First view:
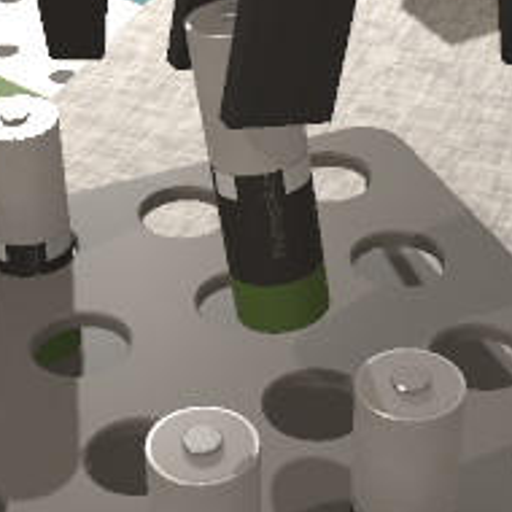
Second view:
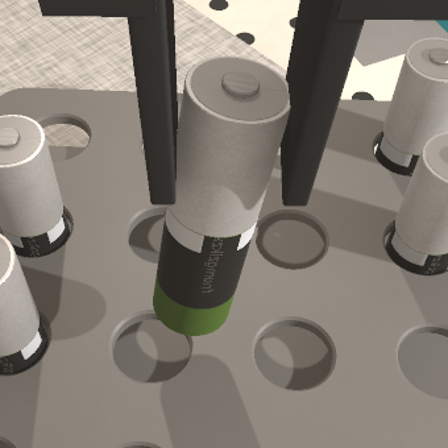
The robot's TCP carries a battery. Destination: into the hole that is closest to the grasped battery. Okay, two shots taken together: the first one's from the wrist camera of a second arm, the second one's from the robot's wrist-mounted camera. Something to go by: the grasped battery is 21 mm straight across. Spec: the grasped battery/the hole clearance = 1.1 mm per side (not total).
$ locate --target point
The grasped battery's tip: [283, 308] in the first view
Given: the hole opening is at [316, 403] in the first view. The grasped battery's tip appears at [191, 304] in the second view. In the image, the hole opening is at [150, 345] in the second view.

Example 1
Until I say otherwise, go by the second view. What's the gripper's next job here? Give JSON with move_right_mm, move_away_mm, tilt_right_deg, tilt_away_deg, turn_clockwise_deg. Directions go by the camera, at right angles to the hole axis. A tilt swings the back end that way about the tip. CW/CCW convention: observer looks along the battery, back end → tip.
{"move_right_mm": -12.2, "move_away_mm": -1.0, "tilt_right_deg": -8, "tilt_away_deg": -4, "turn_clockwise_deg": 0}
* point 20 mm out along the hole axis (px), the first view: [316, 334]
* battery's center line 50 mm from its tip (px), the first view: [250, 104]
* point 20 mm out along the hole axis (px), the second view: [146, 309]
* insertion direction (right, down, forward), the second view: [0.00, 0.53, 0.85]
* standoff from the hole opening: 19.4 mm
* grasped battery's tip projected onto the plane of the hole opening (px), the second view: [191, 339]
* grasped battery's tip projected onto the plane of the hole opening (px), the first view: [283, 375]
